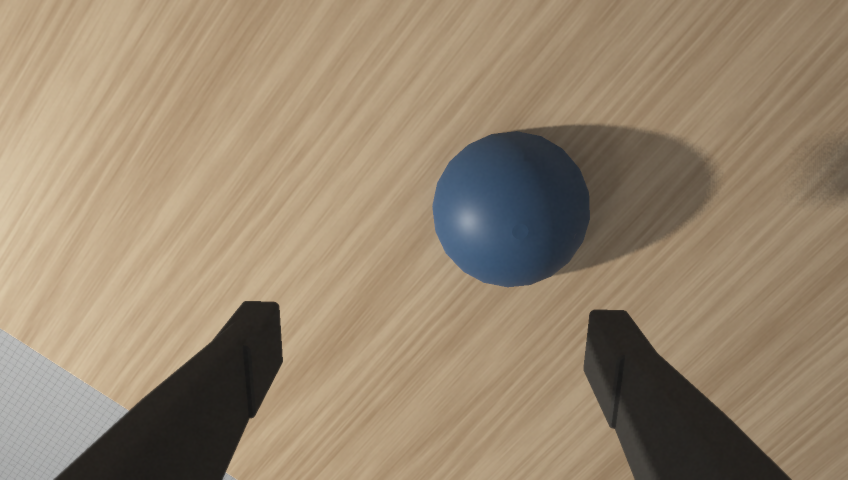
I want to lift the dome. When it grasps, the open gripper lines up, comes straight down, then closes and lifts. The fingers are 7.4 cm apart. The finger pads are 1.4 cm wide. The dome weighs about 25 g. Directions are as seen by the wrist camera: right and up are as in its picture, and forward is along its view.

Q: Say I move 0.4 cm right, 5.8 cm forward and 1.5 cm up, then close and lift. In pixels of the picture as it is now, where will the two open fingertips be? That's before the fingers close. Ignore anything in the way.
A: (333, 263) and (549, 268)

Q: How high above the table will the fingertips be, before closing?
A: 1.2 cm

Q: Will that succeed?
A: No

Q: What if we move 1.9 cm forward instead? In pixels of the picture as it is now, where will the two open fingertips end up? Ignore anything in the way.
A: (298, 322) and (566, 329)

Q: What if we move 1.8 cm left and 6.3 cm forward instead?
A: (274, 304) and (484, 309)

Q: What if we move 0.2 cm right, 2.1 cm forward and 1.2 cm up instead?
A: (306, 277) and (571, 283)

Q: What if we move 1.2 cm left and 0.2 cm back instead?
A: (231, 334) and (538, 342)

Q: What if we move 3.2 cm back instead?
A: (240, 360) and (633, 370)

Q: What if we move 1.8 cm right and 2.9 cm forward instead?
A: (365, 317) and (618, 323)

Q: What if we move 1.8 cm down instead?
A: (281, 406) and (585, 415)
